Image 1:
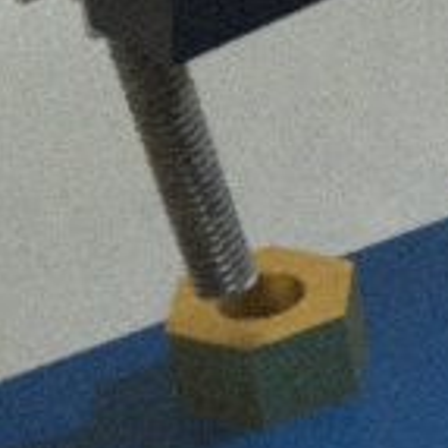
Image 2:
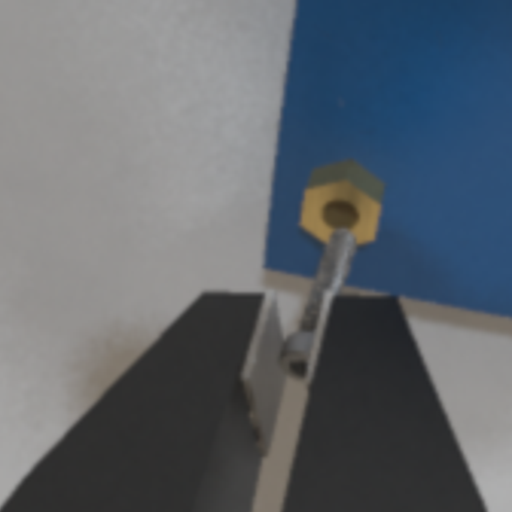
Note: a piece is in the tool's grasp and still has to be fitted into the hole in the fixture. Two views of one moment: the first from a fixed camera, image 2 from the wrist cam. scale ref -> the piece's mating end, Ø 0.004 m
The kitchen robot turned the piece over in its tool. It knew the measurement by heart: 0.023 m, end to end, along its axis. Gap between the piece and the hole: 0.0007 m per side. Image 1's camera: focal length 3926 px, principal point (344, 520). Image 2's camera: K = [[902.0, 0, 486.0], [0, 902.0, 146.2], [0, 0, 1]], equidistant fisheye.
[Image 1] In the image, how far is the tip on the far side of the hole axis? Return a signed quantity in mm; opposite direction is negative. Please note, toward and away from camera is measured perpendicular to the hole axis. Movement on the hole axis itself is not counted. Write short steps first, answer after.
Image 1: tip at (226, 284), hole at (259, 296)
Image 2: tip at (343, 239), hole at (340, 215)
Let g be the gap along the axis, d the offset away from image 1's camera, and s the offset to the right in image 1
s ≈ -1.8 mm
In image 1 it looks 1.0 mm out along the axis: 0.88 g + 0.48 d = 1.0
In image 2 it looks 1.3 mm across the axis (right is positive): -0.97 d + 0.24 s = 1.3
Solving: g = 2.1 mm, d = -1.8 mm
=> -1.8
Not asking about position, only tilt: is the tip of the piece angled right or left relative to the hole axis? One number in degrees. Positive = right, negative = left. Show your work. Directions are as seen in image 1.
Tip at (226, 284)
10 mm back along its center line: (174, 133)
If it were straight, that would be at (195, 129)
The difference has a component of 21.3 px left
At about 17.79 px/mm, that's 21.3 / 17.79 = 1.2 mm
Its rear end leans asin(1.2 / 10) = 7° that way, so its tip points right
=> 7
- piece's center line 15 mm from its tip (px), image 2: (317, 318)
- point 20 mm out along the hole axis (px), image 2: (315, 312)
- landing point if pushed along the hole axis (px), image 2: (345, 229)
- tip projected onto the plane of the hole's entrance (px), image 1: (232, 317)
